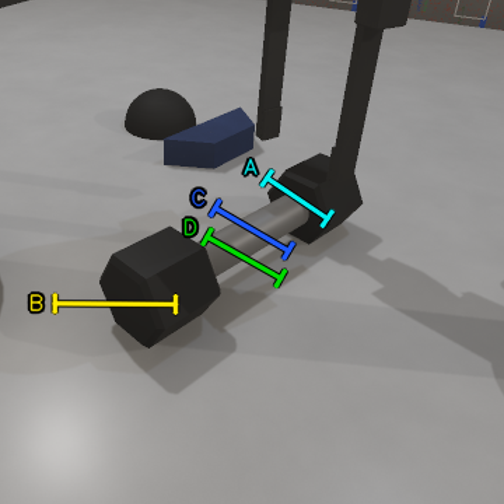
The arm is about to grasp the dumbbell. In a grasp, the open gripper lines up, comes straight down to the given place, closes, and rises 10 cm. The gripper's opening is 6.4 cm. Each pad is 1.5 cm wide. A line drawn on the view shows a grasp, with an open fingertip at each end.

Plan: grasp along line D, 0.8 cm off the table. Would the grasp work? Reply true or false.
true
